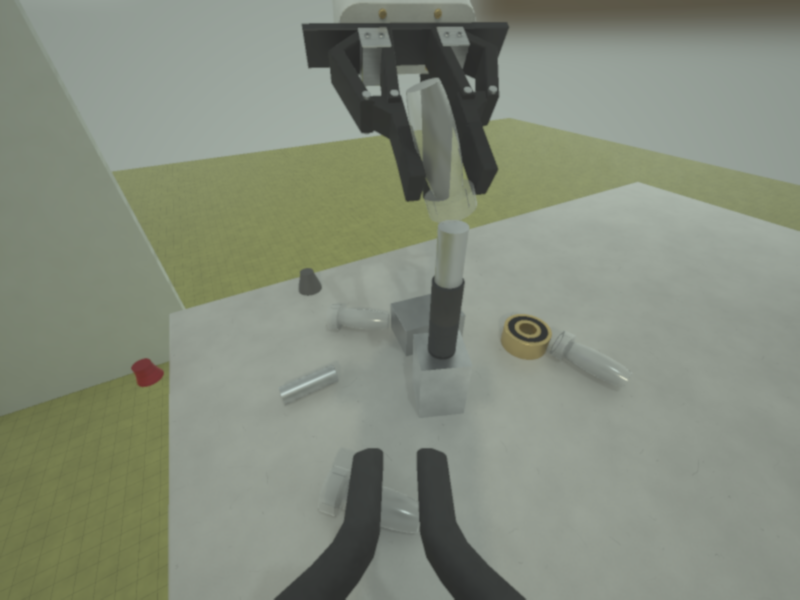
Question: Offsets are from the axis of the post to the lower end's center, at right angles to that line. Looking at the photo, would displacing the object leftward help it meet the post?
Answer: No
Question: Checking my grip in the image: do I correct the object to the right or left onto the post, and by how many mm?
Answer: Right, 1 mm
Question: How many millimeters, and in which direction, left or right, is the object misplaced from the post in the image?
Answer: 1 mm, left
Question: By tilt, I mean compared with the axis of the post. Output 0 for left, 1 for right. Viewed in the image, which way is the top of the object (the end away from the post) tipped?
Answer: 0
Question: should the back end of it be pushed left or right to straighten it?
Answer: right
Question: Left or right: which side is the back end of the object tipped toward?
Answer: Left
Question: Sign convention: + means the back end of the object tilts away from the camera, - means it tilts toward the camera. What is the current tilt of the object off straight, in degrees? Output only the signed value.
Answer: -7
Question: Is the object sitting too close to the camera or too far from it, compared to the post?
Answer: Too far
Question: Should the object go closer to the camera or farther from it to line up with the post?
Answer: Closer
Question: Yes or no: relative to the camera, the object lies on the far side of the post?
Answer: Yes
